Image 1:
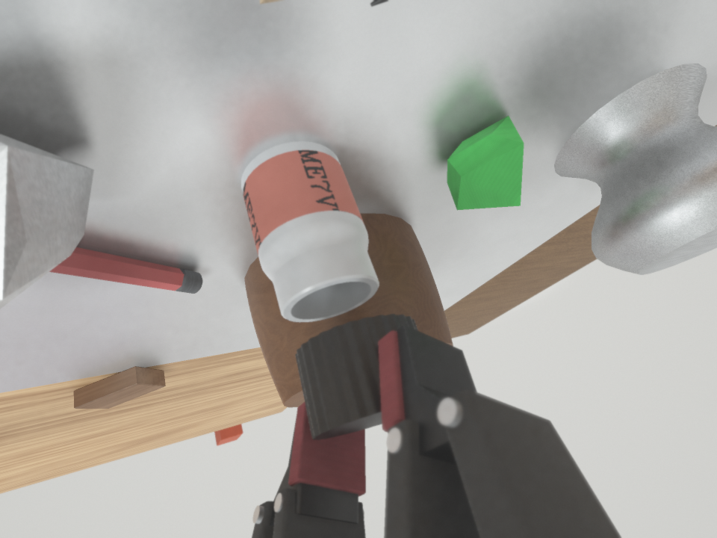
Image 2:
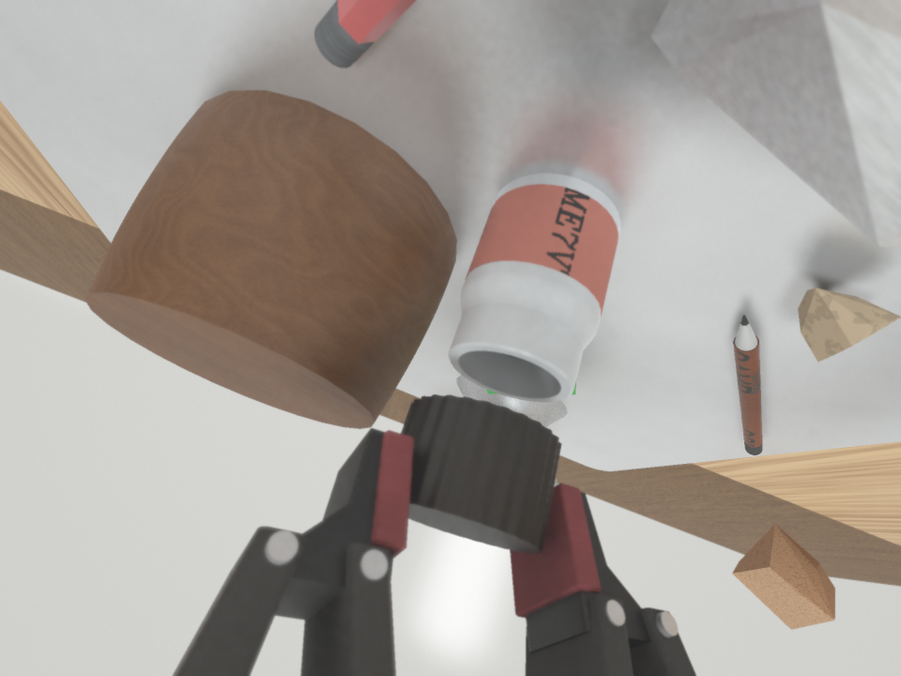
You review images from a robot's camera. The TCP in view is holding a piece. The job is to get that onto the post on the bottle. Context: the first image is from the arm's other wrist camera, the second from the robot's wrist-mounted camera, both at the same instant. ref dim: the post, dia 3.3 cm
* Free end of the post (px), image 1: (331, 301)
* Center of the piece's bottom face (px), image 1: (356, 340)
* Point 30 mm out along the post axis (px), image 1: (361, 393)
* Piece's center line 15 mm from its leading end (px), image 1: (369, 387)
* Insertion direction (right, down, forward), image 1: [-0.32, -0.86, 0.39]
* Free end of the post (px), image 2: (508, 376)
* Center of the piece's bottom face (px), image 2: (483, 428)
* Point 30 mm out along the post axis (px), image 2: (473, 492)
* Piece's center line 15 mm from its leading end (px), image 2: (468, 487)
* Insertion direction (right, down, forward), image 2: [0.32, -0.86, 0.39]
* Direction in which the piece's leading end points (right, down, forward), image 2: [0.28, -0.85, 0.45]
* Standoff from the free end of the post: 13.9 mm
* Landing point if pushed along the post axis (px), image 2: (498, 379)
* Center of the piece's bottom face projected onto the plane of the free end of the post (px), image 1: (343, 301)
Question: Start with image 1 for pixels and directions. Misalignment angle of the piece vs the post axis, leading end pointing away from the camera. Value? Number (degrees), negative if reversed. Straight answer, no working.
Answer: 3
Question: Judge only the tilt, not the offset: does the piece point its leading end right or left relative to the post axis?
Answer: Right
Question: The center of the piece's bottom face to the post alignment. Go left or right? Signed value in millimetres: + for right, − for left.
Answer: -3.5
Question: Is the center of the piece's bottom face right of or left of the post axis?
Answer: Right
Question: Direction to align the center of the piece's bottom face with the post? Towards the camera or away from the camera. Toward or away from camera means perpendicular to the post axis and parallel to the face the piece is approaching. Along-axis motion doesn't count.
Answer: Towards
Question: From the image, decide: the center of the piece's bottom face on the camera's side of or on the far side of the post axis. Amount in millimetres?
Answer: 3.1 mm to the far side
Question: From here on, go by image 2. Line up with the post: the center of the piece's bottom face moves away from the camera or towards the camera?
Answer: Towards
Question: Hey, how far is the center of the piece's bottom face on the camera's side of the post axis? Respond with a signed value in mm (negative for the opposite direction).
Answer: -4.2
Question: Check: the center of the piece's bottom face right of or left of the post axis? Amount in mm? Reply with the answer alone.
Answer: 2.1 mm left
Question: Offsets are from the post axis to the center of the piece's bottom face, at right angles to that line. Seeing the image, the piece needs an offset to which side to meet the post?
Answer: The right
